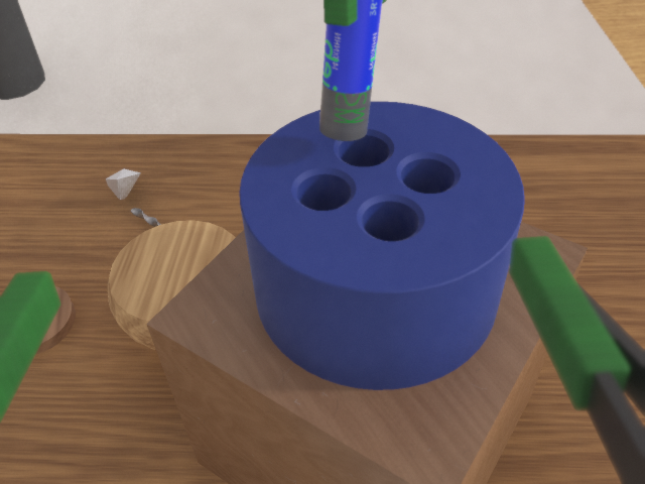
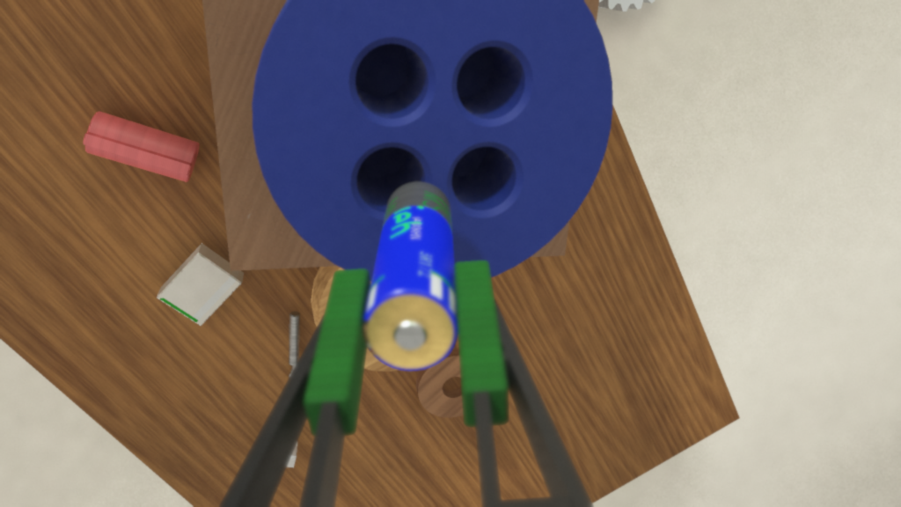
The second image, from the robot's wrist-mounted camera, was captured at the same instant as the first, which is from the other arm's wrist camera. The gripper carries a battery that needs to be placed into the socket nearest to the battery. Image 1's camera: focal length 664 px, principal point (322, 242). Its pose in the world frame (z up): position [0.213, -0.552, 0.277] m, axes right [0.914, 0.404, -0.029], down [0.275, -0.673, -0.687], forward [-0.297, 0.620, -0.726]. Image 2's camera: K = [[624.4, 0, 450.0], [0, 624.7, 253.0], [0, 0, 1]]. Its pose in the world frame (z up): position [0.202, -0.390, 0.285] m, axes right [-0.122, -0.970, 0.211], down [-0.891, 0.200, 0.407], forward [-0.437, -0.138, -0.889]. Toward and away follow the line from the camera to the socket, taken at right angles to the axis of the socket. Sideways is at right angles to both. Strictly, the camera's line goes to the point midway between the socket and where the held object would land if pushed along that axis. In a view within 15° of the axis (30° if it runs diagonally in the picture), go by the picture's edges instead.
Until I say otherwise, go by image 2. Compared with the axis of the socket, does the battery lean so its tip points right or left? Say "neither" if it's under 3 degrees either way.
right
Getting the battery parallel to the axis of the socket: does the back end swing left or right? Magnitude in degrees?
right, 10 degrees
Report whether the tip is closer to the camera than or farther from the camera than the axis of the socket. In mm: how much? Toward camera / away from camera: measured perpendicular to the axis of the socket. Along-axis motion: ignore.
farther, 6.0 mm
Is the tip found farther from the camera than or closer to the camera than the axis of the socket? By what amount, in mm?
farther, 6.0 mm
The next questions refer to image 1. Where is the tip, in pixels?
(343, 130)
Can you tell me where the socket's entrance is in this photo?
(363, 147)
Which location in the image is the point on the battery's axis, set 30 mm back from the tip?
(352, 30)
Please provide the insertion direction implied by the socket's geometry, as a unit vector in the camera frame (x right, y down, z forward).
[0.03, 0.69, 0.73]
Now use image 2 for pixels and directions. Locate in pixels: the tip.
(418, 211)
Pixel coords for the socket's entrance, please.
(392, 182)
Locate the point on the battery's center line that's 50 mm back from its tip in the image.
(410, 332)
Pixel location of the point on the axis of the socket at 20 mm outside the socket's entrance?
(404, 213)
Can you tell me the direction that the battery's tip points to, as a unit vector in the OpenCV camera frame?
[-0.02, -0.42, 0.91]
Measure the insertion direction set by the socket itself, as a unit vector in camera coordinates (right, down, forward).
[-0.21, -0.41, 0.89]
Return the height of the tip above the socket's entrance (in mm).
7.9 mm
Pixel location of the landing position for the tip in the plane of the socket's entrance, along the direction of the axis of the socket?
(413, 200)
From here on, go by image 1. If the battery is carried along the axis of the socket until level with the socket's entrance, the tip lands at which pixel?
(343, 151)
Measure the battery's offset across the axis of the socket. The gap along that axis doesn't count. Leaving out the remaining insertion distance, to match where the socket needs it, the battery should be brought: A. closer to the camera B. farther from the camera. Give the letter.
B
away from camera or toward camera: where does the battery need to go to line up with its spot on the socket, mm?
away from camera, 1.9 mm
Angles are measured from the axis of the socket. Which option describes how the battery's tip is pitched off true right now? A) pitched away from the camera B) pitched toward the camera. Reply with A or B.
B
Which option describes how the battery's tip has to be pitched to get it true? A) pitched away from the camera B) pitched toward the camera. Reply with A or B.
A
